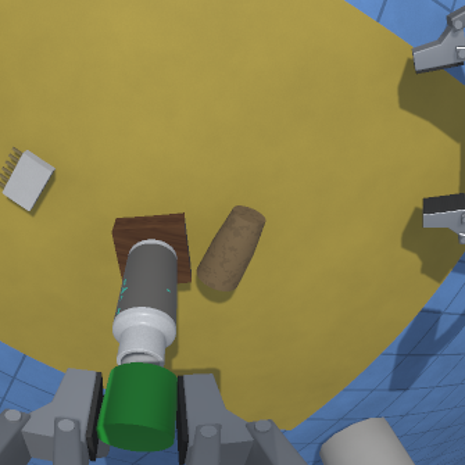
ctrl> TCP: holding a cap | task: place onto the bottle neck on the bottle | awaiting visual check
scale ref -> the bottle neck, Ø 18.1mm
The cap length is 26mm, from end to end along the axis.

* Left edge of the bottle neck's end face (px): [116, 360]
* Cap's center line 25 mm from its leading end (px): [134, 437]
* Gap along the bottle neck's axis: 12.7 mm
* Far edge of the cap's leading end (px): [141, 394]
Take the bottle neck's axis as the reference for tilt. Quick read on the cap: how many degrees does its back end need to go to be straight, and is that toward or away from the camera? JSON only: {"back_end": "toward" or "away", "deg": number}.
{"back_end": "toward", "deg": 4}
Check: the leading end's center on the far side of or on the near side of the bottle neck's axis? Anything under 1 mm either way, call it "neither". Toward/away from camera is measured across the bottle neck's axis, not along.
Near side
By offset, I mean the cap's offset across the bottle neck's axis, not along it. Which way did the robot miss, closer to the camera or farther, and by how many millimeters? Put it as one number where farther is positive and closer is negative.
-6.1 mm
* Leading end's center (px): [143, 379]
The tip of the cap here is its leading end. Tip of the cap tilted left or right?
Right
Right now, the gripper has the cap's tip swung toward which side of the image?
Right
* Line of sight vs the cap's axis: 57 degrees
